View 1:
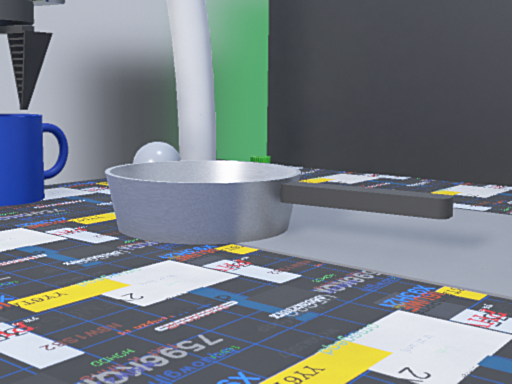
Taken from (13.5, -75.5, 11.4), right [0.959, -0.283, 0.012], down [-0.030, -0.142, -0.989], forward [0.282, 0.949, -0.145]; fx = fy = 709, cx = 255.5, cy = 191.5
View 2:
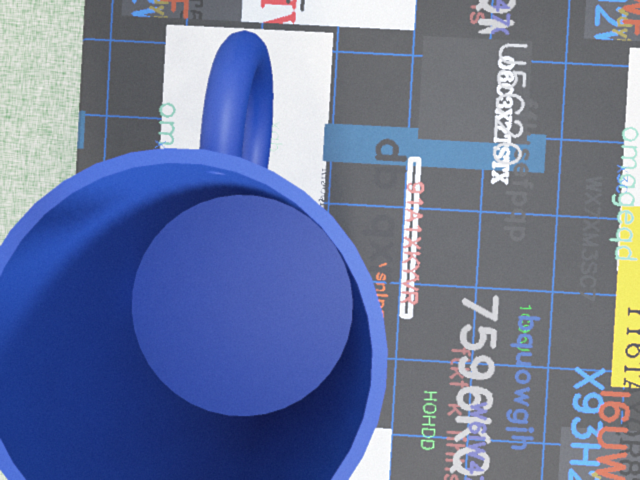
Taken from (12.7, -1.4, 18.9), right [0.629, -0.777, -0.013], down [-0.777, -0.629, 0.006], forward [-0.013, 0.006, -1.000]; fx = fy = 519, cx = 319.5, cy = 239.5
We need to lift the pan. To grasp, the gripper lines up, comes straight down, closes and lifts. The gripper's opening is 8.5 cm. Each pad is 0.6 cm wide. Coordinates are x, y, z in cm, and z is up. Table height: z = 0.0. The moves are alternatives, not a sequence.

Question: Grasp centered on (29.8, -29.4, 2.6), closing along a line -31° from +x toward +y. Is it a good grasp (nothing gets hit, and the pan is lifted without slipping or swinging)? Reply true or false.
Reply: false

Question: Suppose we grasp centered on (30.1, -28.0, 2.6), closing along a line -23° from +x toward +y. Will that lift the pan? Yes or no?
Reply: No
